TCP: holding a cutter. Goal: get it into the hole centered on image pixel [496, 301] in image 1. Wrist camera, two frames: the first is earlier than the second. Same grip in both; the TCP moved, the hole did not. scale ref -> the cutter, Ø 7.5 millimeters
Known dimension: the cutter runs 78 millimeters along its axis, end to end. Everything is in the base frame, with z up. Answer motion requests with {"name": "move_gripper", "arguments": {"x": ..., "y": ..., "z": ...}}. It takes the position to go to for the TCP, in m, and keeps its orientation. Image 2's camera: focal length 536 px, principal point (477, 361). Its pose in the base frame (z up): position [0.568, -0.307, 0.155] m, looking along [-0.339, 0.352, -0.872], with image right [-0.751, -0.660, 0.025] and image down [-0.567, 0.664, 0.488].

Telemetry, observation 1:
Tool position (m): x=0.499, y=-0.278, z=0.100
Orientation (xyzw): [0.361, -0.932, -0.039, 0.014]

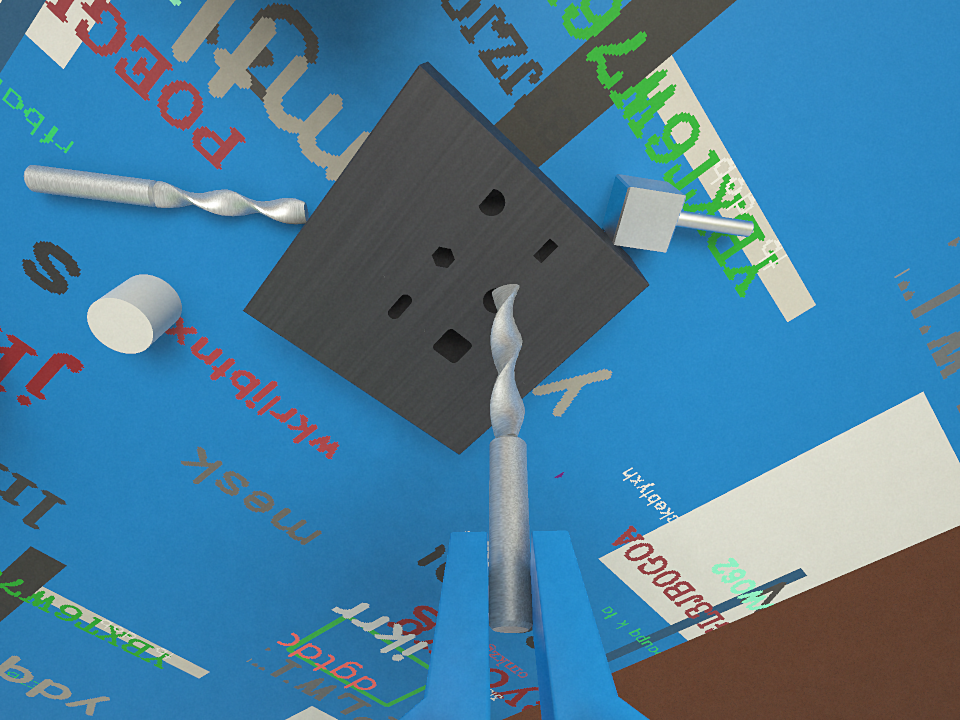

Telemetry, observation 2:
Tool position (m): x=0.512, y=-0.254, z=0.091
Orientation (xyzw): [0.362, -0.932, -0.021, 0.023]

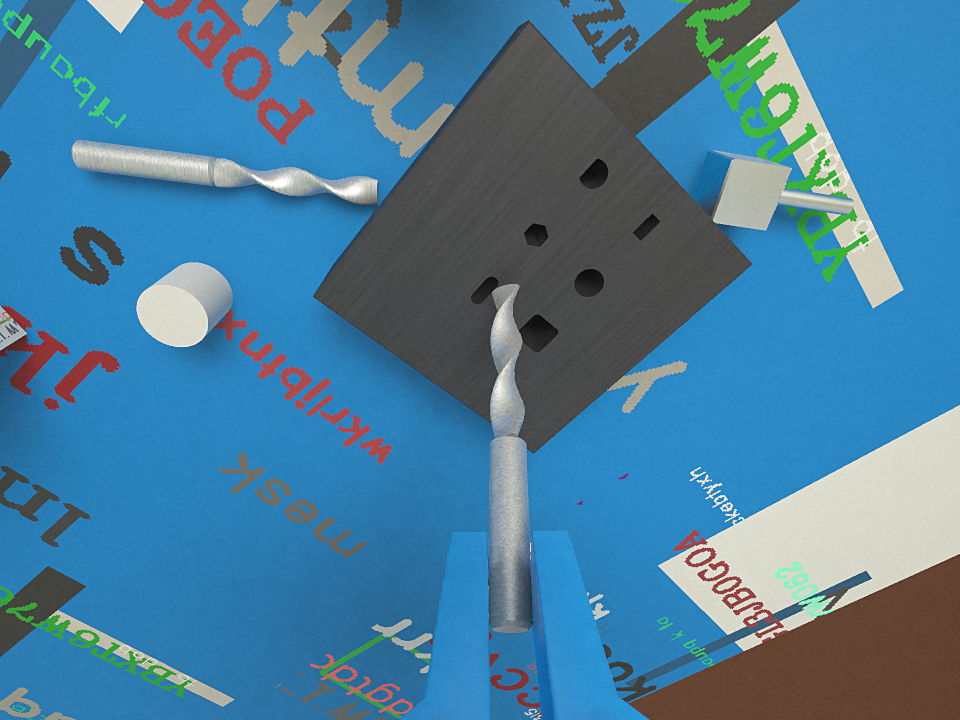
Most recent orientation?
[0.362, -0.932, -0.021, 0.023]
